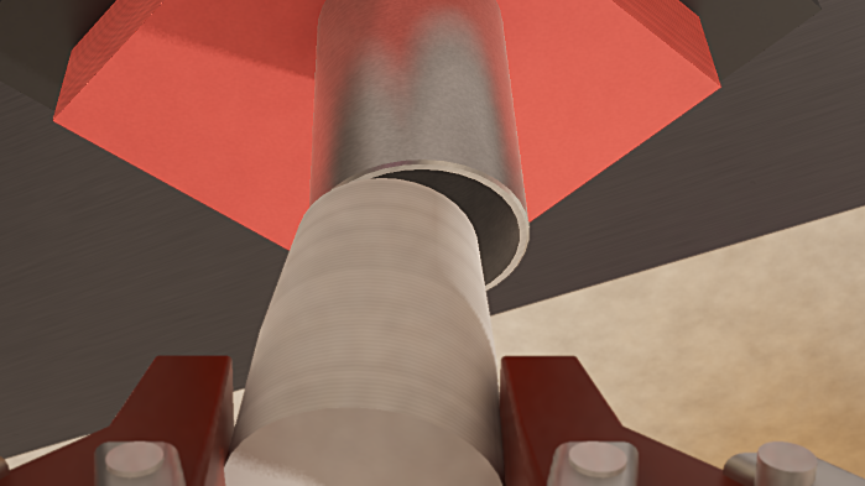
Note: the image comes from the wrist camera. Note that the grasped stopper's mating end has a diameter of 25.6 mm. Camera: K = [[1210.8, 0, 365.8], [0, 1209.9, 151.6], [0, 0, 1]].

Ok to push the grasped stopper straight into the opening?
No. Tilt the grasped stopper's back end 4° right and 7° to the far side, pivoting on its leading end. Move the grasped stopper 3.9 mm right and 10.7 mm to the far side. Then slide it straight in.
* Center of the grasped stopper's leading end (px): [386, 249]
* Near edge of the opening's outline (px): [417, 169]
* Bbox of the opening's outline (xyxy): [317, 169, 519, 303]
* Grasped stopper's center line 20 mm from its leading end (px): [374, 376]
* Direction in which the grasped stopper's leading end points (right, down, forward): [0.08, -0.61, 0.79]
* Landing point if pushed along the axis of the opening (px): [385, 184]
